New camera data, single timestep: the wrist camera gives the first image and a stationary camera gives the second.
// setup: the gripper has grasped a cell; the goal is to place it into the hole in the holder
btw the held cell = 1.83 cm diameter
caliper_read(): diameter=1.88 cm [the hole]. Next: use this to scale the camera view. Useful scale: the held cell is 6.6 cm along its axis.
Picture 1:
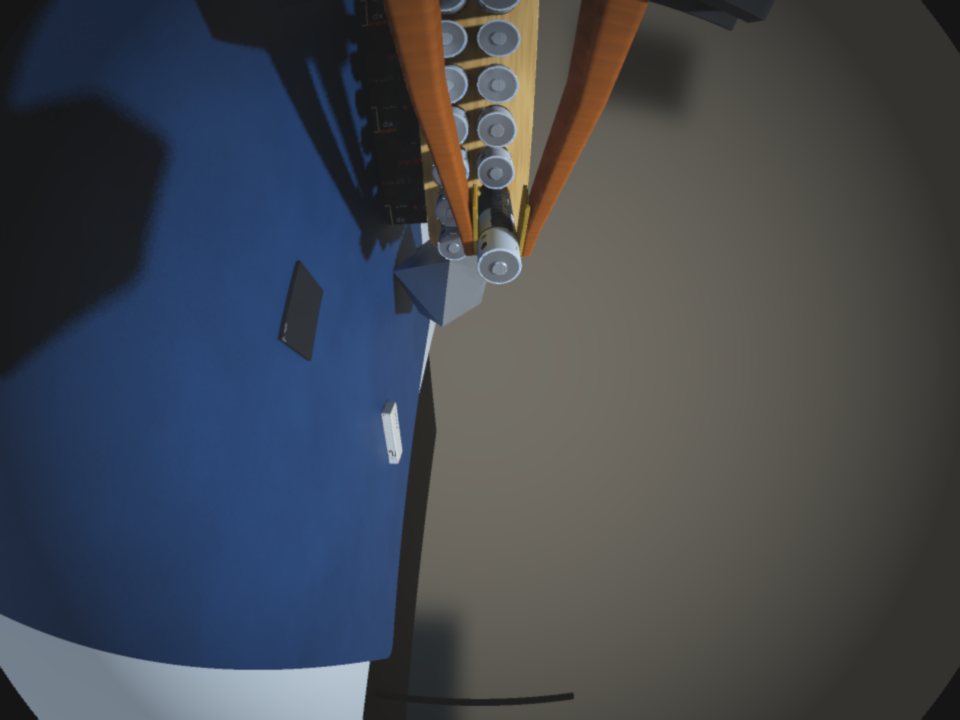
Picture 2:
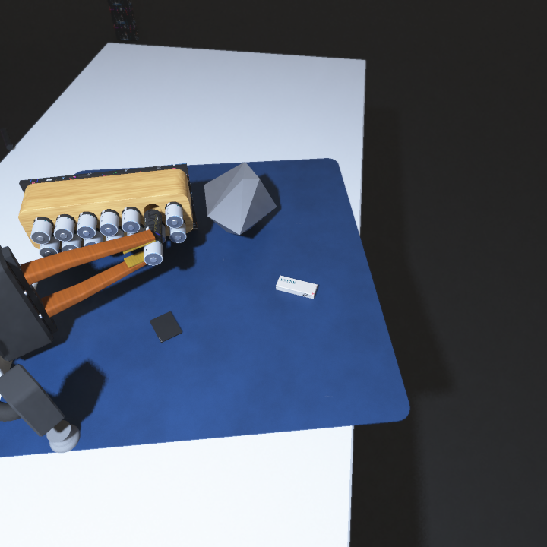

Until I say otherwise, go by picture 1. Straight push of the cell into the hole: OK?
Yes. It's lined up and straight, so guide it straight in.
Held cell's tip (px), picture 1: (494, 201)
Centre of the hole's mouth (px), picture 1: (493, 195)
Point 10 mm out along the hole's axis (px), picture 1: (494, 202)
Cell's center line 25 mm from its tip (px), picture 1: (496, 221)
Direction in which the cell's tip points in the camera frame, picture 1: [0.00, -0.77, 0.63]
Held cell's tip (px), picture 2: (152, 215)
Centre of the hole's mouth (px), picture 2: (152, 210)
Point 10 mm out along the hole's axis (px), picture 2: (152, 216)
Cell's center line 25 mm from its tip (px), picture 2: (153, 231)
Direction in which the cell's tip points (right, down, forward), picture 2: [-0.18, -0.74, 0.65]
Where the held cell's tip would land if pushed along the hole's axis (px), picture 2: (152, 210)
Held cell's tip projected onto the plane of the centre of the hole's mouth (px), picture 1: (493, 195)
